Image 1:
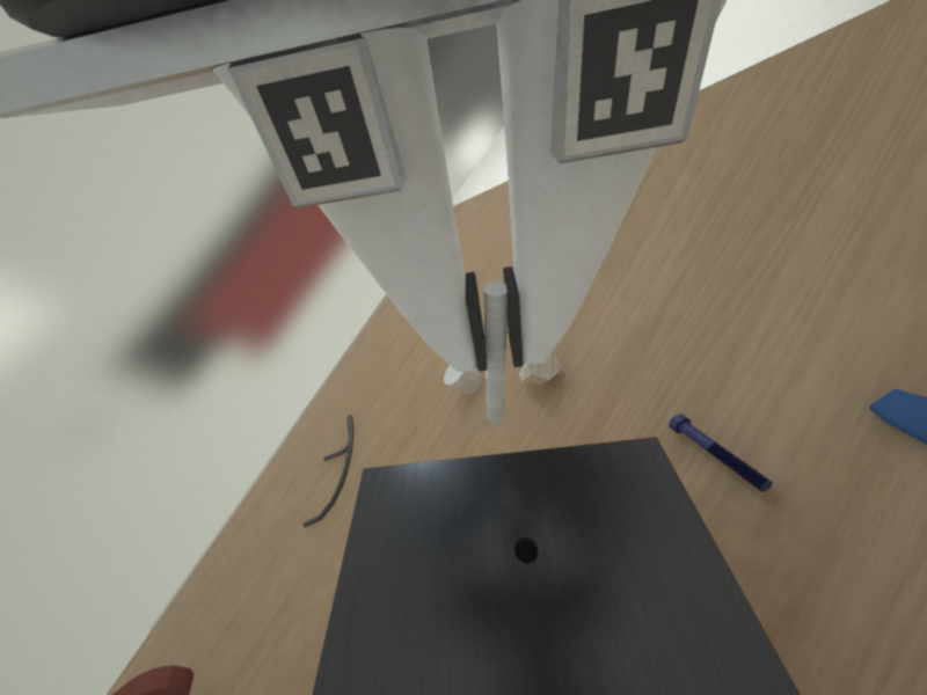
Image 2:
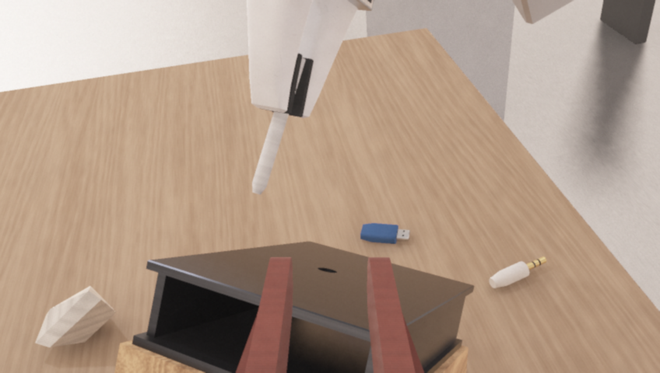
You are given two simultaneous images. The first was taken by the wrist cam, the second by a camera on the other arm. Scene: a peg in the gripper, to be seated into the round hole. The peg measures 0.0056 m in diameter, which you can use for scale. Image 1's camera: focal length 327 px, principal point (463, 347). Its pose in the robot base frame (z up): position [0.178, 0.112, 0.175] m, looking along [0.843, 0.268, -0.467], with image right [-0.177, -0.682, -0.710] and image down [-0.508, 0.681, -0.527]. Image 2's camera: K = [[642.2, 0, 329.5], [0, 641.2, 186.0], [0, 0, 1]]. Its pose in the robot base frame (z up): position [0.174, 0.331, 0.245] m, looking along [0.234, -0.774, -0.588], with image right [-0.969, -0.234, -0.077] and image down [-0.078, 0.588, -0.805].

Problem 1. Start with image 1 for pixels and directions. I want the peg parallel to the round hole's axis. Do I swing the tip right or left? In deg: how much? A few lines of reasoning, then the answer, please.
Tip at (495, 421)
50 mm back along its center line: (495, 301)
If it were straight, that would be at (475, 295)
The difference has a component of 19.2 px right
At about 4.23 px/mm, that's 19.2 / 4.23 = 4.5 mm
Its back end leans asin(4.5 / 50) = 5° that way, so its tip points left
Final answer: 5° right

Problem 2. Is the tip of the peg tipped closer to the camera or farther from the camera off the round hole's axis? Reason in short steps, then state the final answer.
If it were straight, the peg would be seen about 37° from end-on
It's seen about 33° from end-on
Its back end leans 37 - 33 = 4° closer to the camera, so its tip points farther from the camera
Final answer: Farther

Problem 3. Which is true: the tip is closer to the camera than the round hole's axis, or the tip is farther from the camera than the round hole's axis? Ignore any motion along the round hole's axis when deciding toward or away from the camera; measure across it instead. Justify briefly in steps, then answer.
Image 1: tip at (495, 421), round hole at (526, 550)
Image 2: tip at (256, 193), round hole at (327, 270)
Let g be the gap along the axis, d the offset away from image 1's camera, and s the offset to the right in image 1
s ≈ -4.5 mm
In image 1 it looks 37.2 mm out along the axis: 0.3 g + 0.95 d + 0.06 s = 37.2
In image 2 it looks 22.8 mm out along the axis: 0.98 g + 0.07 d + 0.17 s = 22.8
Solving: g = 21.7 mm, d = 32.6 mm
Final answer: Farther

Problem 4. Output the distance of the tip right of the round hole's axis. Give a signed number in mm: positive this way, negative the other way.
-4.5
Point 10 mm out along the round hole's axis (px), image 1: (525, 537)
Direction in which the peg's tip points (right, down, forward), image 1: [0.06, 0.72, 0.70]
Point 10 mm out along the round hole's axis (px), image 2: (332, 243)
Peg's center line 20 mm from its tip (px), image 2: (272, 142)
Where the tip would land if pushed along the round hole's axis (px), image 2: (245, 249)
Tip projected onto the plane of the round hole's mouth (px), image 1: (500, 455)

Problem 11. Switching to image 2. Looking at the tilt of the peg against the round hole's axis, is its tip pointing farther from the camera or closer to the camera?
Closer
